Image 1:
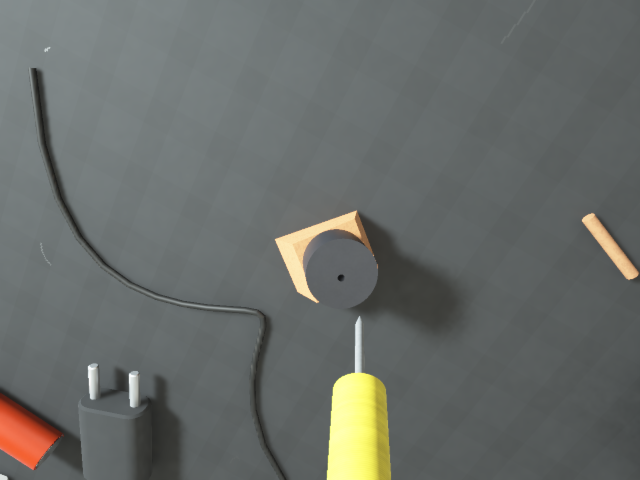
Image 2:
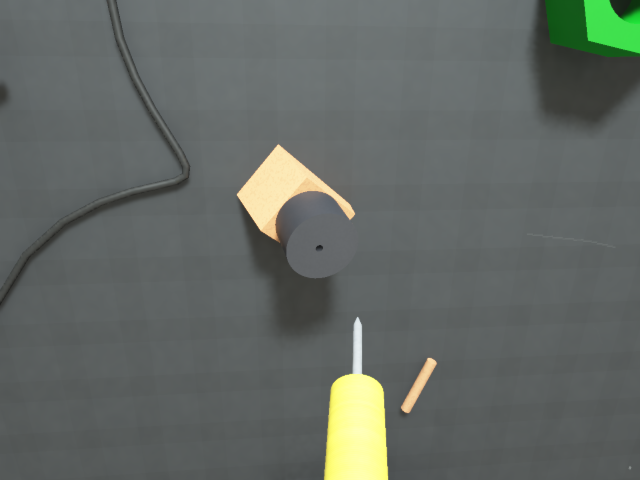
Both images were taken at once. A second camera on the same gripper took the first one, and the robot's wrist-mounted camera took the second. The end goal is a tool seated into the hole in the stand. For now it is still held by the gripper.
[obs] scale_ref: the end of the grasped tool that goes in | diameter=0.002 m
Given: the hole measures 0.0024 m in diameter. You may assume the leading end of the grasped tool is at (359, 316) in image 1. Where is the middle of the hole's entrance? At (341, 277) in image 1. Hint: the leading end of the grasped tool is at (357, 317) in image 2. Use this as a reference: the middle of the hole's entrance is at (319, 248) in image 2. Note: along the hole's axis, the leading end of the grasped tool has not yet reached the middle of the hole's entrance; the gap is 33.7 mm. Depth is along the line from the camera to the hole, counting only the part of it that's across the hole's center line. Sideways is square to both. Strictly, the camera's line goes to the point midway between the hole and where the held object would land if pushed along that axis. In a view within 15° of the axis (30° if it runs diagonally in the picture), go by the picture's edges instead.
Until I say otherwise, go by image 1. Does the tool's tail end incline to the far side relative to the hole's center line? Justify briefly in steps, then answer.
Tip at (359, 316)
30 mm back along its center line: (359, 417)
If it were straight, that would be at (389, 376)
The difference has a component of 30.0 px to the far side
At about 4.71 px/mm, that's 30.0 / 4.71 = 6.4 mm
Its tail end leans asin(6.4 / 30) = 12° that way, so its tip points to the near side
=> Yes

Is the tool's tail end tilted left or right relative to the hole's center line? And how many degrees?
17° left
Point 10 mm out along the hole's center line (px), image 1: (345, 287)
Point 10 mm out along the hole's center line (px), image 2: (329, 266)
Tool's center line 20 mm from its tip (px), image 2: (356, 378)
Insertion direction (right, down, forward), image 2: [-0.28, -0.50, 0.82]
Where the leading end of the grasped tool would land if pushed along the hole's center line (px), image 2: (319, 248)
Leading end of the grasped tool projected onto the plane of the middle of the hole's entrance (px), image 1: (340, 277)

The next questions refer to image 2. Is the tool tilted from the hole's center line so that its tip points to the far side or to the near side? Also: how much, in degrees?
10° to the far side

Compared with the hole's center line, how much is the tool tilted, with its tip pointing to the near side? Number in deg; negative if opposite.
-10

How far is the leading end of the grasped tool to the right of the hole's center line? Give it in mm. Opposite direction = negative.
0.1
